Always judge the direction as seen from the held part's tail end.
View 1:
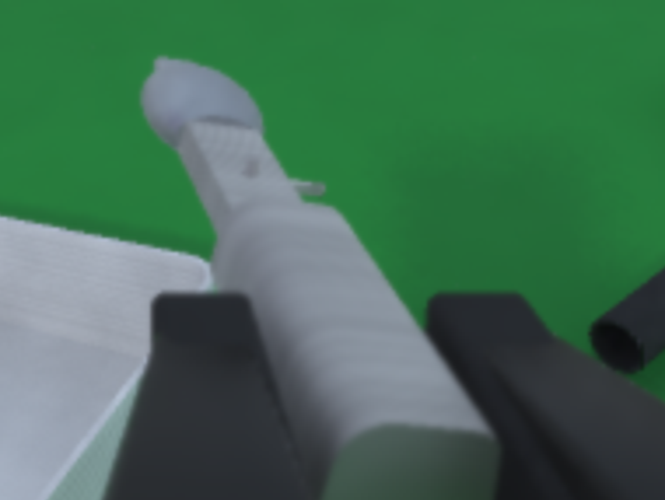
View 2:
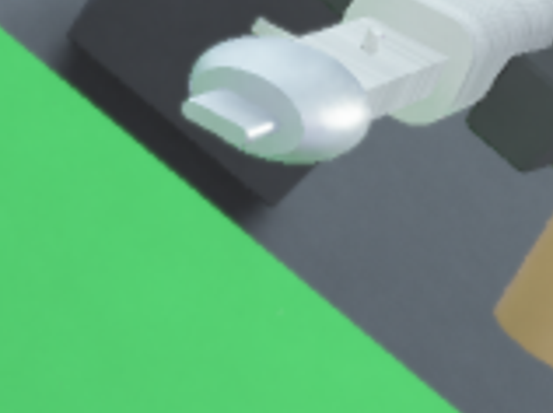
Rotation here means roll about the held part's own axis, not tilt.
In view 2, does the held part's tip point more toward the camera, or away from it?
Toward
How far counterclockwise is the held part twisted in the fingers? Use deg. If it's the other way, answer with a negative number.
-12
